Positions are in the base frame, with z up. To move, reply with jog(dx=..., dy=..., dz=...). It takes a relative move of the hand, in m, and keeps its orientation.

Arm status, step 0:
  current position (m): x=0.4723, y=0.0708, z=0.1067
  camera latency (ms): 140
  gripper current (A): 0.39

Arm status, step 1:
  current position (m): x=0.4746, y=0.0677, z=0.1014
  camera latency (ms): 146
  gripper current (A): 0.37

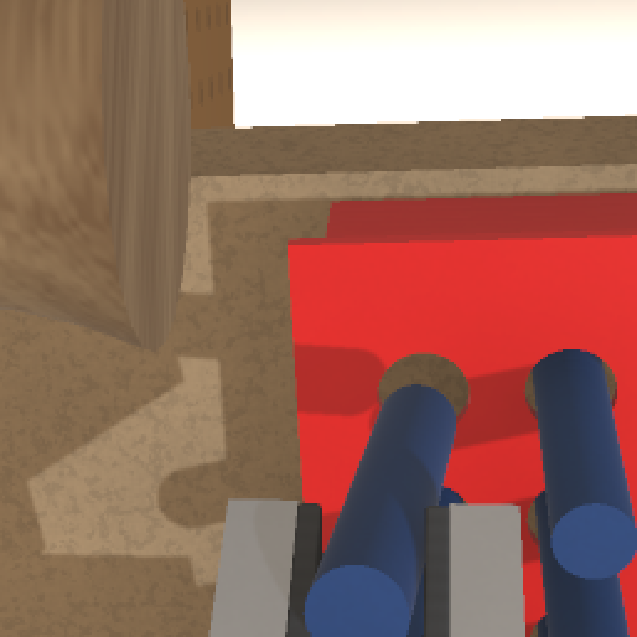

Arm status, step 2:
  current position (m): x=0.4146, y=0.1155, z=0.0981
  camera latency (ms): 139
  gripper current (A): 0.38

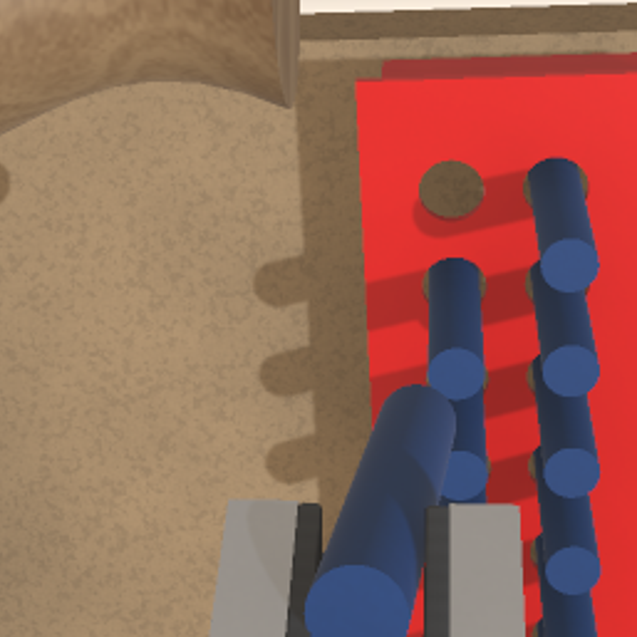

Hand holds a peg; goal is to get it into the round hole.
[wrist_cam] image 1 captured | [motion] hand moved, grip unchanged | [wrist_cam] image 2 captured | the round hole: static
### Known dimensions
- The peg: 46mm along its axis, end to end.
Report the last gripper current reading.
0.38 A
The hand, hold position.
jog(dx=0.0000, dy=0.0000, dz=0.0000)
